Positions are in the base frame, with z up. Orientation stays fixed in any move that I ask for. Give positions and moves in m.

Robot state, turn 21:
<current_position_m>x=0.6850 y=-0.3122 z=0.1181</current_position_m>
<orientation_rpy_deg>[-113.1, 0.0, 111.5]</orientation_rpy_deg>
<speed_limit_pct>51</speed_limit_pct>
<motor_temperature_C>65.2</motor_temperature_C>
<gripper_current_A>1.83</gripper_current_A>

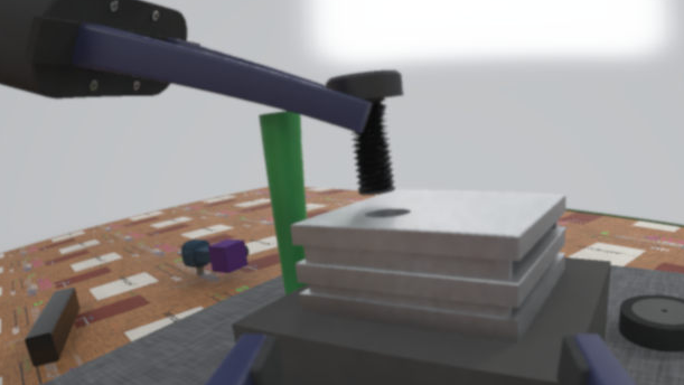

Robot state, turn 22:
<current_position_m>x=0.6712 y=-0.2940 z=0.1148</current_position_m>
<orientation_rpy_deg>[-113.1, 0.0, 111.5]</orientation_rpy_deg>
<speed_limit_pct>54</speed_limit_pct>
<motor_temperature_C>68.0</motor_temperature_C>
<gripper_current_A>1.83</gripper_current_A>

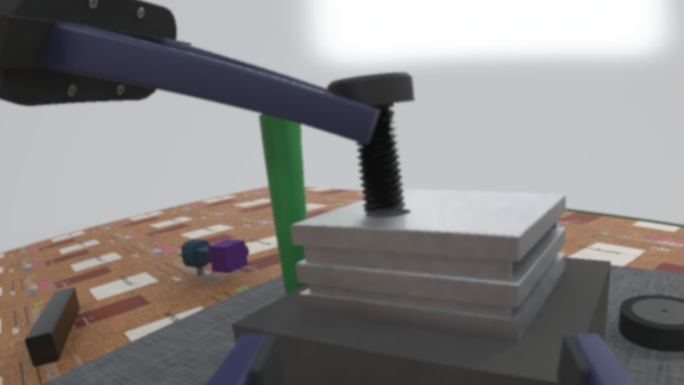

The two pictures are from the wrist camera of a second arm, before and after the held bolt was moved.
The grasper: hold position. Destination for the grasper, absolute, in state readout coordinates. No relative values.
x=0.6712 y=-0.2940 z=0.1148

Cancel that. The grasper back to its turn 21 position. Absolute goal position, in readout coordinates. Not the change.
x=0.6850 y=-0.3122 z=0.1181

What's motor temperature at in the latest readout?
68.0 C
